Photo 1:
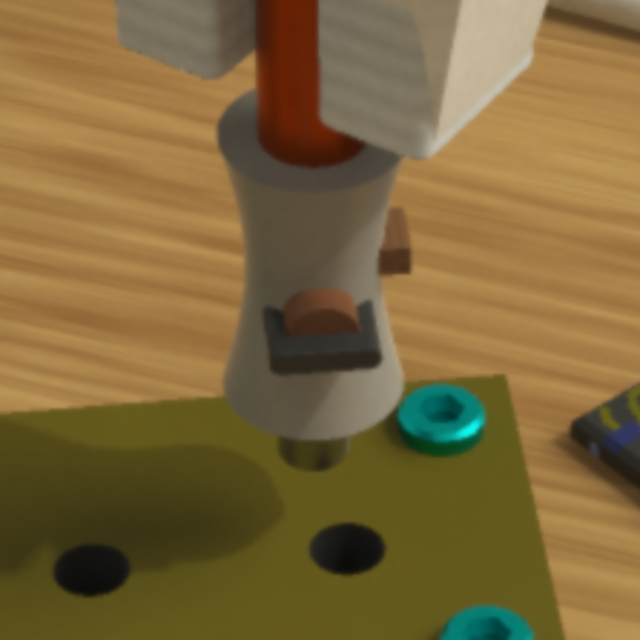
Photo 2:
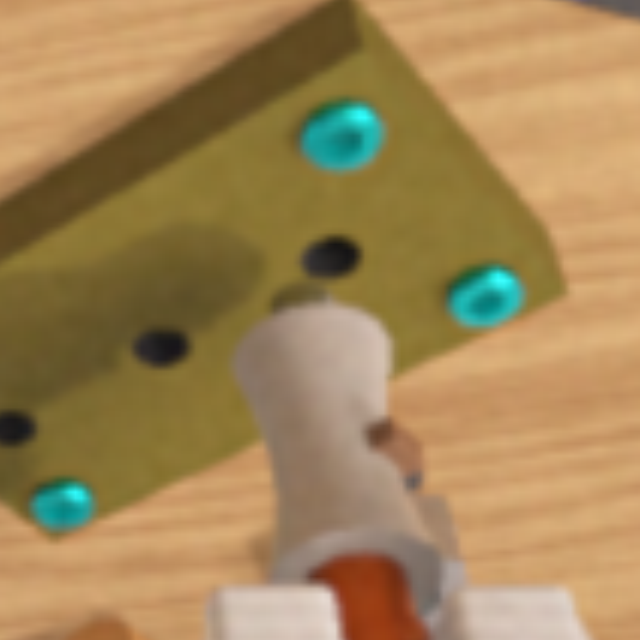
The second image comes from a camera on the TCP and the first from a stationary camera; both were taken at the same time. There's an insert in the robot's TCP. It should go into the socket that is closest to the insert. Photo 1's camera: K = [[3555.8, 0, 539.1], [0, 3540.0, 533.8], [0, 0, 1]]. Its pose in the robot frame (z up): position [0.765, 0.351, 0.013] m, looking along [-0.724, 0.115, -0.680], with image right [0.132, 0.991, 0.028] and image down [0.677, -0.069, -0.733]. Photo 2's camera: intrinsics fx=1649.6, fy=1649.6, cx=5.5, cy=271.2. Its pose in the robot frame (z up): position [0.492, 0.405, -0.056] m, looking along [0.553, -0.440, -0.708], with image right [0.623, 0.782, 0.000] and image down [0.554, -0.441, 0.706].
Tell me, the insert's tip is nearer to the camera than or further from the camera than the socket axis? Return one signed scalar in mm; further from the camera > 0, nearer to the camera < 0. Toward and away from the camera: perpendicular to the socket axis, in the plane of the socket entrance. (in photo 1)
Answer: 3.3

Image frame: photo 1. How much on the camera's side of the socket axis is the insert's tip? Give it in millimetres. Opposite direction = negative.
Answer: -3.3
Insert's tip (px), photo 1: (313, 448)
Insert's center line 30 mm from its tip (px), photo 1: (312, 95)
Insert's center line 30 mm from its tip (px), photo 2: (362, 618)
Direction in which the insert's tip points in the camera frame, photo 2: [-0.02, -0.71, 0.71]
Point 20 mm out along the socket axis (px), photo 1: (344, 326)
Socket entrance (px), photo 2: (331, 258)

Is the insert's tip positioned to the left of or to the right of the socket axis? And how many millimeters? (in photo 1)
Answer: Left, 2.2 mm

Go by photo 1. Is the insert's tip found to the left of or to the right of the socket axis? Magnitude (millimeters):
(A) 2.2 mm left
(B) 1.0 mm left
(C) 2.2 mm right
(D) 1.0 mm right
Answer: A
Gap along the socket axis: 6.5 mm

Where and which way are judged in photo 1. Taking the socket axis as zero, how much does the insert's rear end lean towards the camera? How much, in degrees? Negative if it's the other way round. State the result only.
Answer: 1
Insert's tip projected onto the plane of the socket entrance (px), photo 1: (314, 517)
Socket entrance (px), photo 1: (347, 548)
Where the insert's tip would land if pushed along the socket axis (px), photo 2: (289, 246)
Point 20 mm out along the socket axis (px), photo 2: (368, 443)
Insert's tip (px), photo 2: (299, 301)
